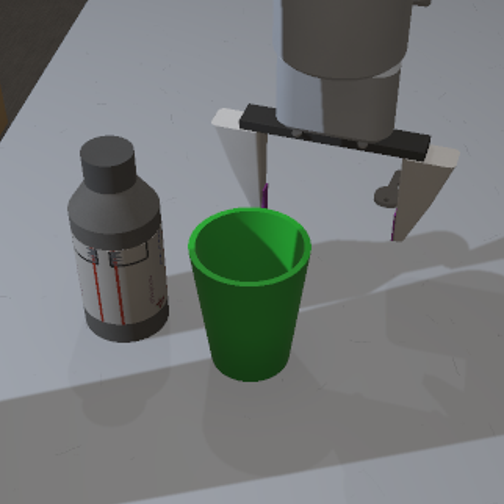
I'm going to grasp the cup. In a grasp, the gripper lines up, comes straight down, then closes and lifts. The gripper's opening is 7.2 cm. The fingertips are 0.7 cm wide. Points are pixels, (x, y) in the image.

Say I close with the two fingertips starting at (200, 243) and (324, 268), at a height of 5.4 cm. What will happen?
It slips out as the fingers close.
